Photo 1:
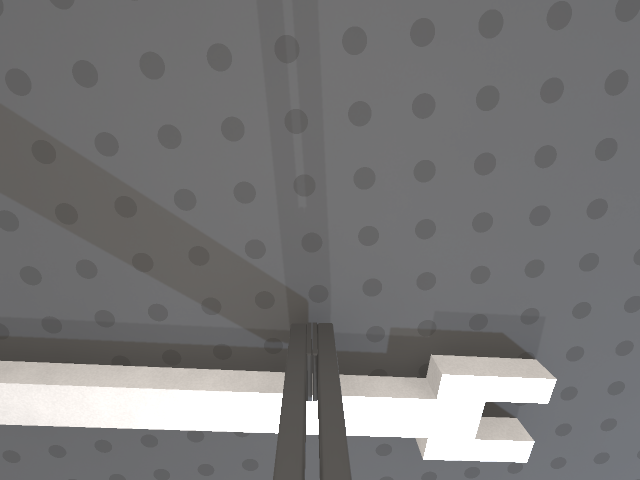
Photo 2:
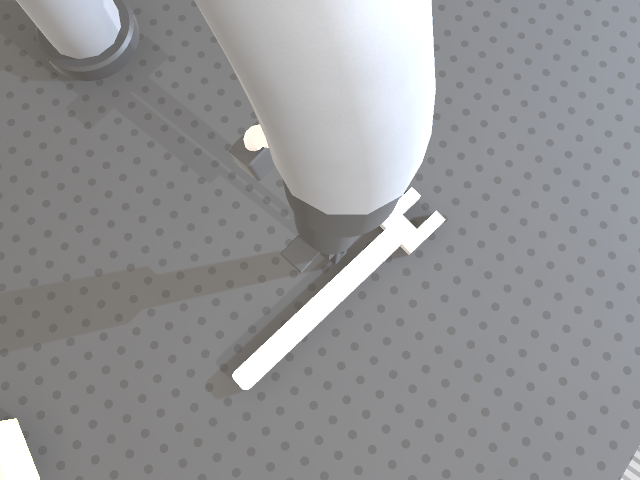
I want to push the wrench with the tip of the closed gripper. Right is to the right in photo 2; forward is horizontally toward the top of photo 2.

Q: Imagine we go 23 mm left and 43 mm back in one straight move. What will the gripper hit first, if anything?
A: The wrench
